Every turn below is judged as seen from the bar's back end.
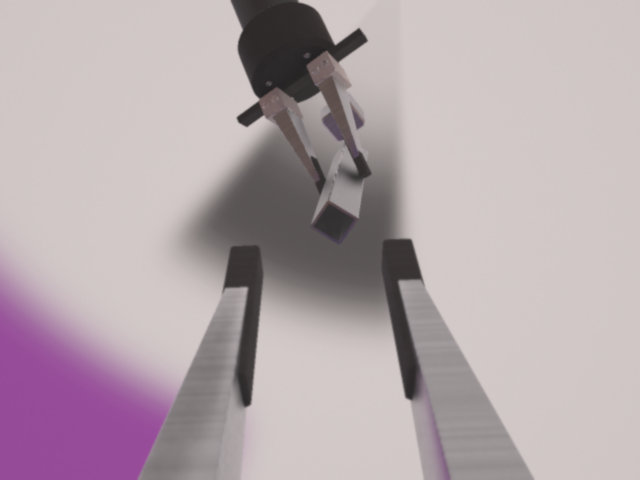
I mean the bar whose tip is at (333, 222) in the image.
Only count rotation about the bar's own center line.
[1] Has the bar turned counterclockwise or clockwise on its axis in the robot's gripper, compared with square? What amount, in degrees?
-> Clockwise, 24.2°
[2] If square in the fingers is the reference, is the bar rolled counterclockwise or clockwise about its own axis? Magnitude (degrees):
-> Clockwise, 24.2°
